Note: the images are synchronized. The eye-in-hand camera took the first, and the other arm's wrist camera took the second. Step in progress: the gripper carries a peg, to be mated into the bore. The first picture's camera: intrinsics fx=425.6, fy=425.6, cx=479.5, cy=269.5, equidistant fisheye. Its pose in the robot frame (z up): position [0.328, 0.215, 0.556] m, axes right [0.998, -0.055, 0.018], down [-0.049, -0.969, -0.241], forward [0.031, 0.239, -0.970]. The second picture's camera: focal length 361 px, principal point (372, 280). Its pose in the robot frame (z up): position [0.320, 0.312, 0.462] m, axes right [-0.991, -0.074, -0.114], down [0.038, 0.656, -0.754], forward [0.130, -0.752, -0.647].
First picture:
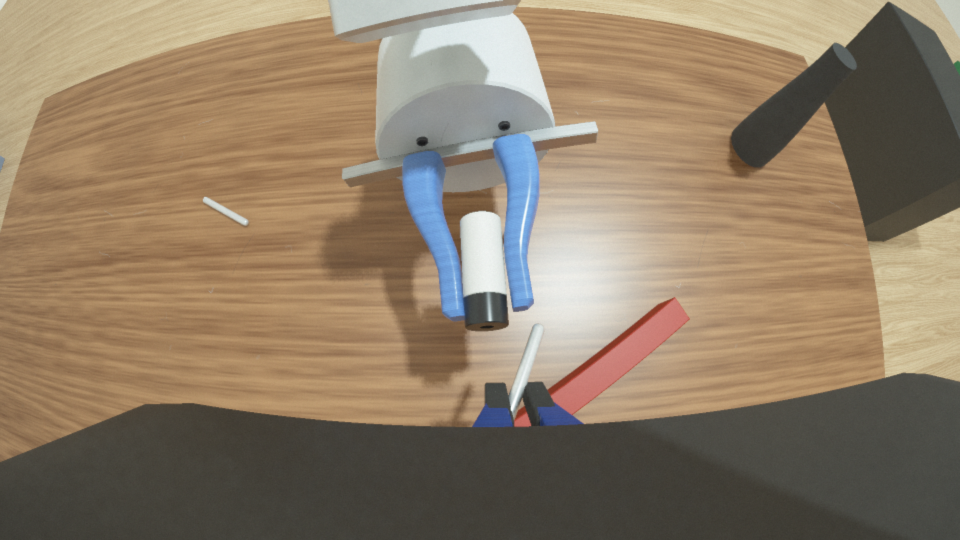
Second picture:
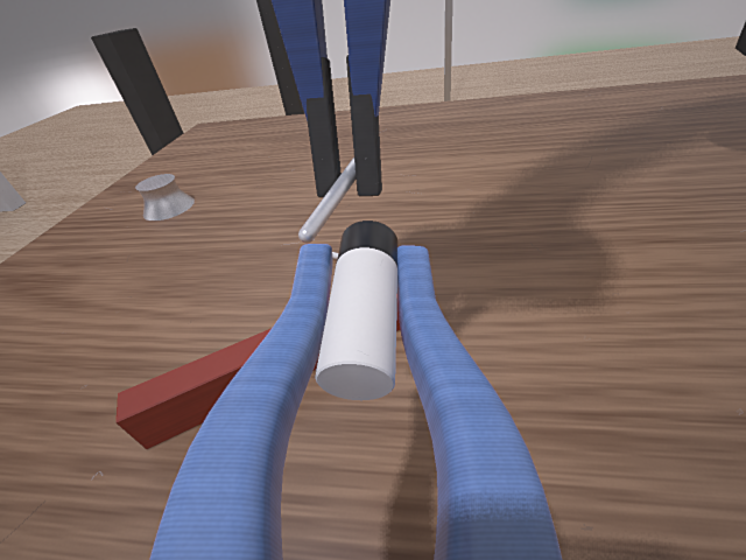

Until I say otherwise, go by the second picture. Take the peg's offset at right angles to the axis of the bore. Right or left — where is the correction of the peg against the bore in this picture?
Right
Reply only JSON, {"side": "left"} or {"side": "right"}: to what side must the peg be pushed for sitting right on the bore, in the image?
{"side": "right"}
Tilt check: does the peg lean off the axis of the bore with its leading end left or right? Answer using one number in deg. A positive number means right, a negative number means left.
-19
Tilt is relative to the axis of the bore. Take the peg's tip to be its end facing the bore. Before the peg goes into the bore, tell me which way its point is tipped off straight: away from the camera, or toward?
Away
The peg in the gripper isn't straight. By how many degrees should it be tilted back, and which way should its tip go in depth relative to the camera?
17°, tip toward the camera
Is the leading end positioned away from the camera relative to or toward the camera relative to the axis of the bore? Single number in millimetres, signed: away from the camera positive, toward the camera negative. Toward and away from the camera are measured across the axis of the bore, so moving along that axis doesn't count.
4.9
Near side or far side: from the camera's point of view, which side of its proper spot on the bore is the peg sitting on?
Far side
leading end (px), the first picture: (540, 324)
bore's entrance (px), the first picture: (487, 327)
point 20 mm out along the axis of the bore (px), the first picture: (490, 383)
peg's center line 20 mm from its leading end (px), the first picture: (522, 376)
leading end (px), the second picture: (302, 240)
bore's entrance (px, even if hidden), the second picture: (369, 242)
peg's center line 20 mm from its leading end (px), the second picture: (337, 192)
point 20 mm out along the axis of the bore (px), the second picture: (374, 199)
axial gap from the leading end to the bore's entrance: 0.4 mm
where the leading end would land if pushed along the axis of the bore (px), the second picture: (302, 241)
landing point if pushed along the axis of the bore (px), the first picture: (539, 323)
